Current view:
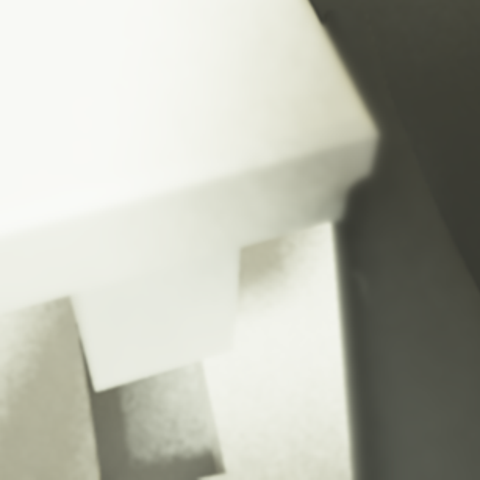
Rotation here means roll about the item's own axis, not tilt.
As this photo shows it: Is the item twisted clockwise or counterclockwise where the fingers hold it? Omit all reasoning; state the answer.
Counterclockwise

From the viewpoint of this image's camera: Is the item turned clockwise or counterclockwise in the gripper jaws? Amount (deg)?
Counterclockwise, 18°

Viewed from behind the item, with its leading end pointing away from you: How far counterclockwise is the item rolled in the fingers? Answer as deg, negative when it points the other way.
18

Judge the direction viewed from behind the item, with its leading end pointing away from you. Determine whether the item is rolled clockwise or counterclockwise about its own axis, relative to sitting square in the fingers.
Counterclockwise
